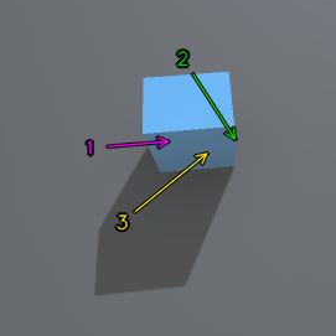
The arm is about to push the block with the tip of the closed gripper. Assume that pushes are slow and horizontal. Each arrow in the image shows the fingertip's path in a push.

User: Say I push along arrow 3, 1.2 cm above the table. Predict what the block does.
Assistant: It slides, and turns counterclockwise by about 10° (seen from above).
